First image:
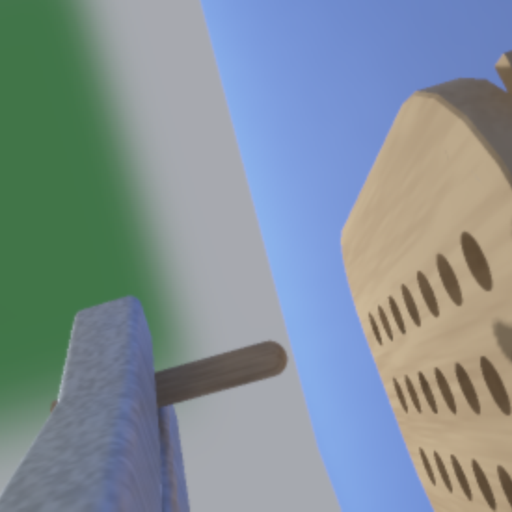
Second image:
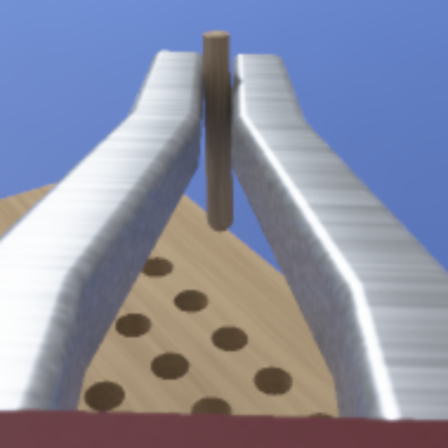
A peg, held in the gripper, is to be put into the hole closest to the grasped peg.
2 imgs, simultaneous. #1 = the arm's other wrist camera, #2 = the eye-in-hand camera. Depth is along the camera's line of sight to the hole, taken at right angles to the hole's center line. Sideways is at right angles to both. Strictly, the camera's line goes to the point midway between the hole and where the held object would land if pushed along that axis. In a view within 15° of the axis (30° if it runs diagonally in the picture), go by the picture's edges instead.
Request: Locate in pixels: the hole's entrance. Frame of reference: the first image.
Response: [427, 293]

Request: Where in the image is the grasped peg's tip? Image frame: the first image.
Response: [286, 354]

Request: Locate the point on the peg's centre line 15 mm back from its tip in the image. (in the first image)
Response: [175, 384]

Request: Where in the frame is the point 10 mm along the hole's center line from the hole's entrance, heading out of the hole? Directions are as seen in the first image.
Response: [353, 316]

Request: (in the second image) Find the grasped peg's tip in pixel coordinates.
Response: [220, 230]

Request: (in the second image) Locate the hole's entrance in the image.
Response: [229, 338]

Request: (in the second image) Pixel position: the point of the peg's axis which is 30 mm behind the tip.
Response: [216, 44]

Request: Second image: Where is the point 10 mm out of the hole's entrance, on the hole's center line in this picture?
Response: [232, 284]

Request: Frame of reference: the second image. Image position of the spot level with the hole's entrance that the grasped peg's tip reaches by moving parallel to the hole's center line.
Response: [216, 338]

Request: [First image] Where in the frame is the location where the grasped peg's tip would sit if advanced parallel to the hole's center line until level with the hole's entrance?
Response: [431, 309]

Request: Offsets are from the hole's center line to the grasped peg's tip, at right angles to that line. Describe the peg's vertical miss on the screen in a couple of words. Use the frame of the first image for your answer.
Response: Too far down

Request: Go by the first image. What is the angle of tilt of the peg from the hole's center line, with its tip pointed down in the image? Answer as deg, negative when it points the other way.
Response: +1

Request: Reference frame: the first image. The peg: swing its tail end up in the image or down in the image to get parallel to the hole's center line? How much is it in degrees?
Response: down, 1 degree

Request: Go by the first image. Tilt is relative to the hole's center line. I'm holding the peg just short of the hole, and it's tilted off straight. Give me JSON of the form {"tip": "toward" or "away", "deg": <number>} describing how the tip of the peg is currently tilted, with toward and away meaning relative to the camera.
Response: {"tip": "toward", "deg": 9}

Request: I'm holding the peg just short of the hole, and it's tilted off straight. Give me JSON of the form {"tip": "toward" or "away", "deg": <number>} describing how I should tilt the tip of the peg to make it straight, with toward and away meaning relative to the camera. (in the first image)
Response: {"tip": "away", "deg": 9}
